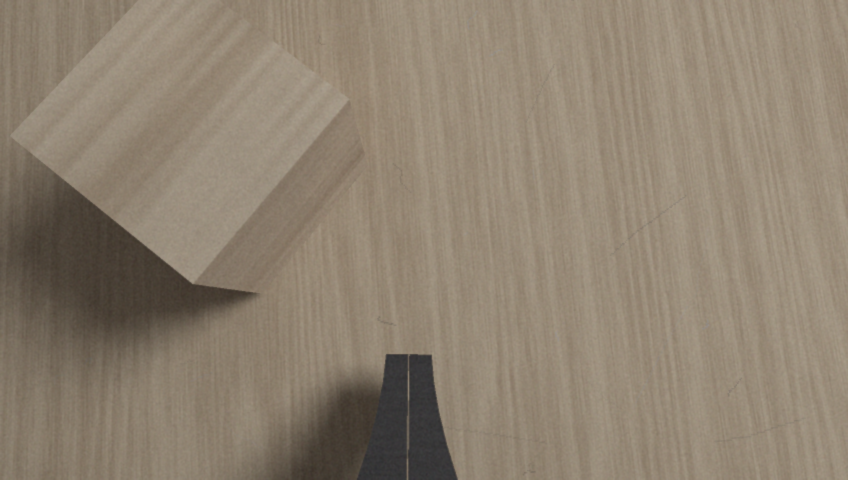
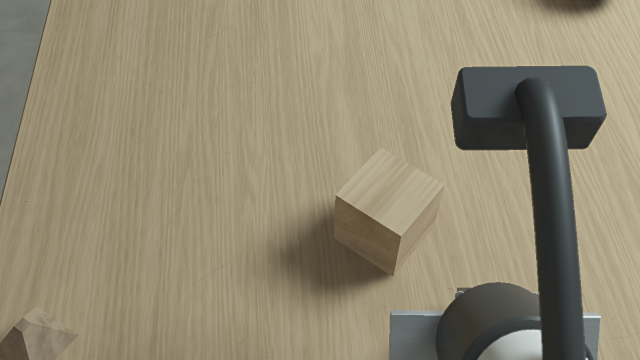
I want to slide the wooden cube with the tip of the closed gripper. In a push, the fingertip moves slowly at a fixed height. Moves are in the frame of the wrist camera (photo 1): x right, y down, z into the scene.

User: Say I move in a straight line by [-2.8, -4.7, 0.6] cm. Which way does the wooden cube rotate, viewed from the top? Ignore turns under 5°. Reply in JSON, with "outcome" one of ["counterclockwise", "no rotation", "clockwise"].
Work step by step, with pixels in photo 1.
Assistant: The push goes from [408, 369] to [299, 178].
In photo 1, it goes mostly up.
The center of mass is at [224, 153]. Projected to the push's height, it's at [241, 168].
The push's line passes right of the center of mass.
Pushing up, right of the center of mass, turns it counterclockwise.
Answer: {"outcome": "counterclockwise"}

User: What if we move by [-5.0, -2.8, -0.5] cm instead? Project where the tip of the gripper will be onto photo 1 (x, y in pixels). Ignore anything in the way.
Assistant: [190, 252]

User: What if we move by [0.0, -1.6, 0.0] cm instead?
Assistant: [408, 301]

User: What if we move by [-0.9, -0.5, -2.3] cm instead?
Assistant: [357, 371]

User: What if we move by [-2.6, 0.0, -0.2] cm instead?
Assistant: [298, 371]
